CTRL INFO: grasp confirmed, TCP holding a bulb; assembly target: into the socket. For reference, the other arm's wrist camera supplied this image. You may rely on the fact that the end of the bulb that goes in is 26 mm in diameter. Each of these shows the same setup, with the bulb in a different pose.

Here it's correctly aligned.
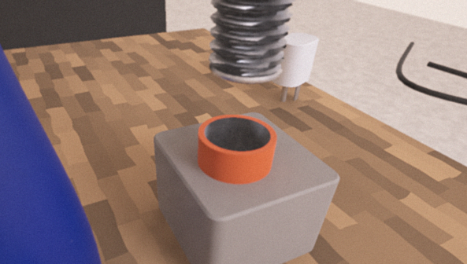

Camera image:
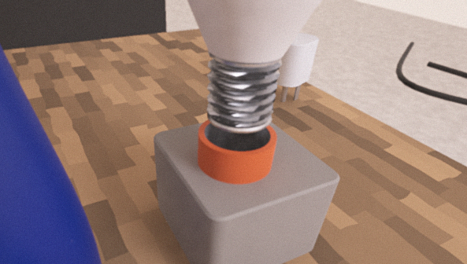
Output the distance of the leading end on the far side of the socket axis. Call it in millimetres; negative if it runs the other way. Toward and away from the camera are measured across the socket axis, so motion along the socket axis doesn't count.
2.4

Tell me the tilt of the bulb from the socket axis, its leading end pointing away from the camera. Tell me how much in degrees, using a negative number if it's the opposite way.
0

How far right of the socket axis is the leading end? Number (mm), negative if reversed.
-0.2

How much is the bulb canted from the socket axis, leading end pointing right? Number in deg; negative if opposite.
0
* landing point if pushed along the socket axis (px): [237, 130]

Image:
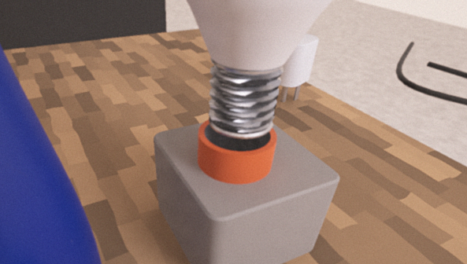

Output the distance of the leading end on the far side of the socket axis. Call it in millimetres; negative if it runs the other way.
2.2

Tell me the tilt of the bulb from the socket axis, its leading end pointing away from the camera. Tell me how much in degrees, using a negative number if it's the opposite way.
0

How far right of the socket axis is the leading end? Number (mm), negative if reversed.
0.6

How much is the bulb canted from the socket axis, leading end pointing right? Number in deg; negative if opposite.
0
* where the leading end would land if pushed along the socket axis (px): [239, 130]

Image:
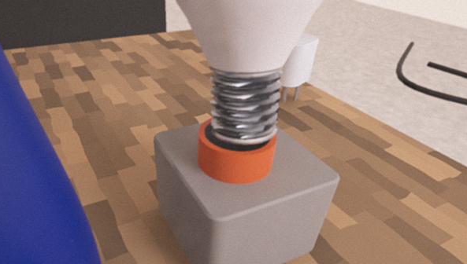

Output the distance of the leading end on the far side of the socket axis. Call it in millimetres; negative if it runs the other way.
-0.9

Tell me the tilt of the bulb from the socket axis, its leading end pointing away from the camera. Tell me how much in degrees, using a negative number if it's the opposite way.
-5

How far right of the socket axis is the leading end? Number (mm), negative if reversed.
2.3

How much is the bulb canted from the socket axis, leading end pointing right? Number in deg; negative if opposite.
5
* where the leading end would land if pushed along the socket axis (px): [243, 134]

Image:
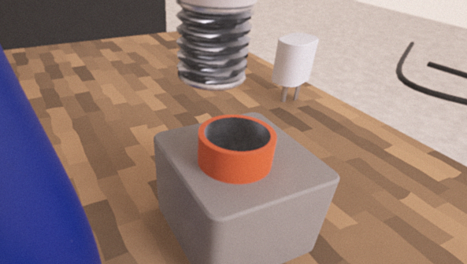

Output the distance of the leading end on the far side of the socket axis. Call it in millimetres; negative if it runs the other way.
4.9

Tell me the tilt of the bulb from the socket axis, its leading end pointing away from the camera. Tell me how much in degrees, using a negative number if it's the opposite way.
0

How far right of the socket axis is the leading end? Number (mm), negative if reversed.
-11.8

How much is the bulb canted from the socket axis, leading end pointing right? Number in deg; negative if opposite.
-1
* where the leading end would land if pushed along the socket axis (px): [208, 124]

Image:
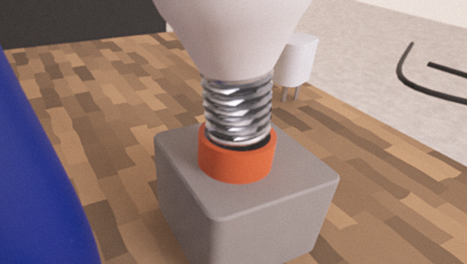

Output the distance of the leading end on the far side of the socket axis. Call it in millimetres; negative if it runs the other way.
-0.1

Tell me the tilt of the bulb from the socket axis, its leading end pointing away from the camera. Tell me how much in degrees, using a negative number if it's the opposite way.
3

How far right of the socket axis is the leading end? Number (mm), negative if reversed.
0.1

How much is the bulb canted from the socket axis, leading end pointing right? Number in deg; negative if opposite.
7
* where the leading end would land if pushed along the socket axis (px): [237, 133]

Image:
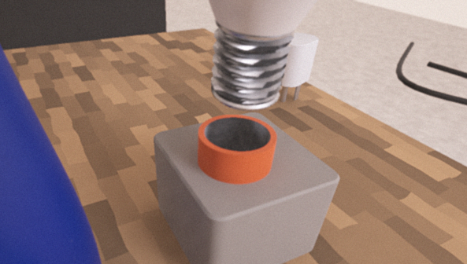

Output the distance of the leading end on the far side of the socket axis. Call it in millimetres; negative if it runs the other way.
2.3

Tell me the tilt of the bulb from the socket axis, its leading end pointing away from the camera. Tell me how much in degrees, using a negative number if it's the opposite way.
7

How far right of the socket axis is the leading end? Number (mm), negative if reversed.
0.8

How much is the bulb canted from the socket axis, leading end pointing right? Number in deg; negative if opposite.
-2
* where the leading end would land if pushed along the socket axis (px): [239, 130]
